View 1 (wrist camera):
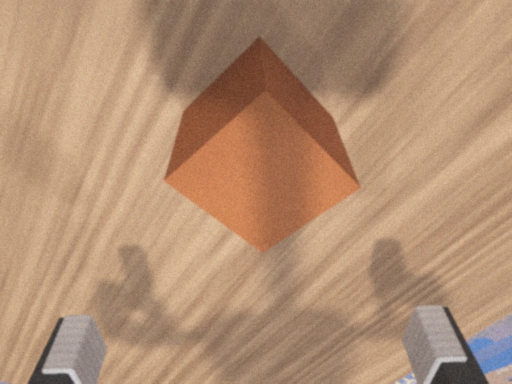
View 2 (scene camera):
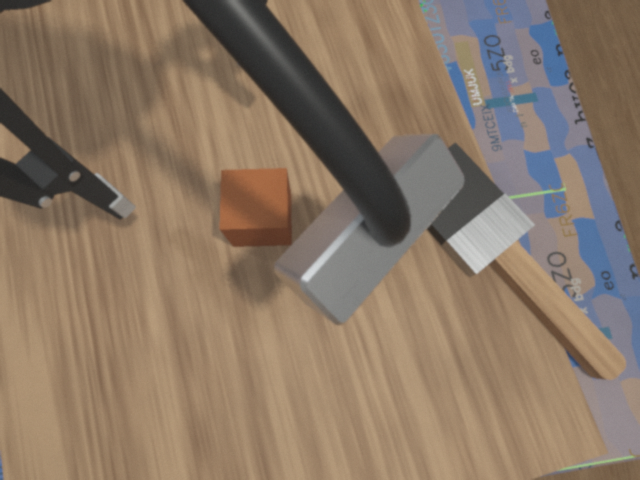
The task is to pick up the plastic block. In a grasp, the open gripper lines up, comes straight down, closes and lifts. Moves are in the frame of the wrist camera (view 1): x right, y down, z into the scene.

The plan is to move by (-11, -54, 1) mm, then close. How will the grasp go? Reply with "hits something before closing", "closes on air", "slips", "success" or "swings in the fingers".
success

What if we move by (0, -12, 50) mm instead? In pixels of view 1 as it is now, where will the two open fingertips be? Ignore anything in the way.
(145, 265) and (363, 259)

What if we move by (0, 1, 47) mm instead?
(143, 296) and (366, 290)

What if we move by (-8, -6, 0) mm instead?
(74, 312) and (381, 304)

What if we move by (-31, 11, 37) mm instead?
(62, 327) and (298, 320)

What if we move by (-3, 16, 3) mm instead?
(96, 377) and (395, 369)
